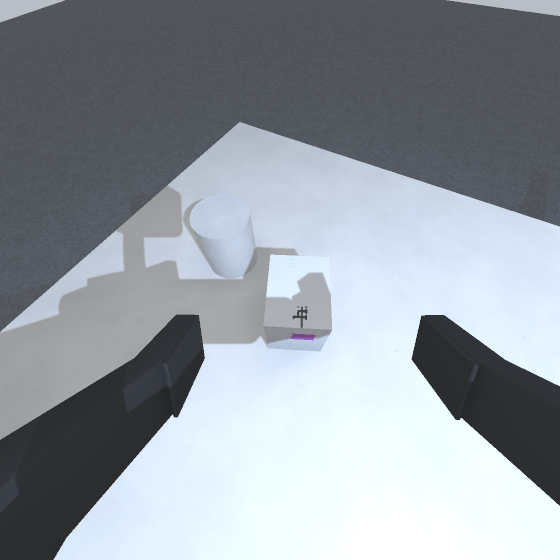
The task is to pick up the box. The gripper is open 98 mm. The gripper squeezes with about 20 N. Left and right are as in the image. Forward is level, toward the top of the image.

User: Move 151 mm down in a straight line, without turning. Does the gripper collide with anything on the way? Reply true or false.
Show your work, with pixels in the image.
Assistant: Path of the gripper's tip: (308, 337) to (295, 380)
Height above the table: 155 mm to 3 mm
After 147 mm, a finger hits the table at (243, 388).
Answer: true
